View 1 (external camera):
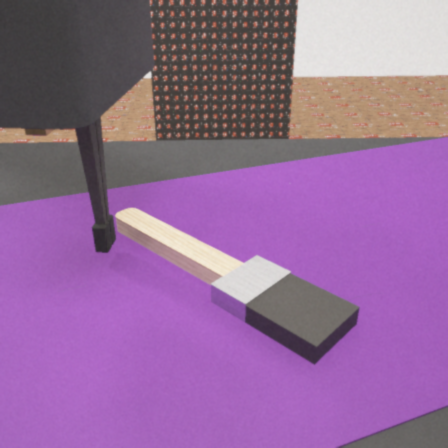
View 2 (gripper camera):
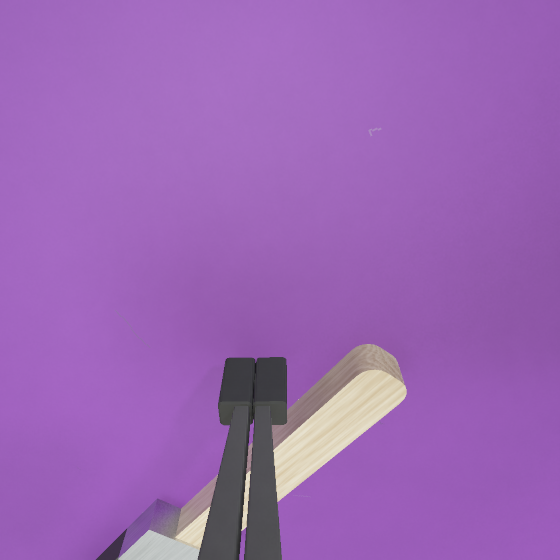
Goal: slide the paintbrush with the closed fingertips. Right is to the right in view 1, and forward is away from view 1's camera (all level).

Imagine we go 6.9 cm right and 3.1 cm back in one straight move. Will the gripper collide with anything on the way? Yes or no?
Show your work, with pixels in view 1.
Path of the gripper's tip: [106, 245] to [208, 272]
Height above the table: 0.7 cm to 0.7 cm
After 4.2 cm, a finger hits the paintbrush at [168, 245].
Answer: Yes
